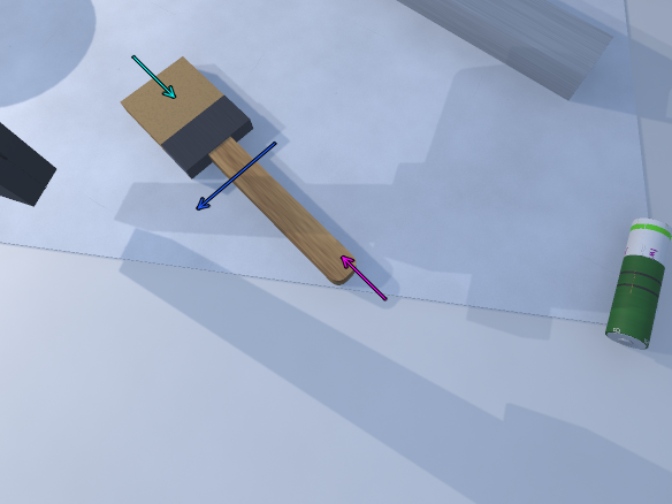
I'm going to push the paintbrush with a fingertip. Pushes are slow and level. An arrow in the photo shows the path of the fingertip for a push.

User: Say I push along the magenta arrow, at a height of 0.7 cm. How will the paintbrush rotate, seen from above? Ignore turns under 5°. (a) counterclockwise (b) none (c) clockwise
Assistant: b
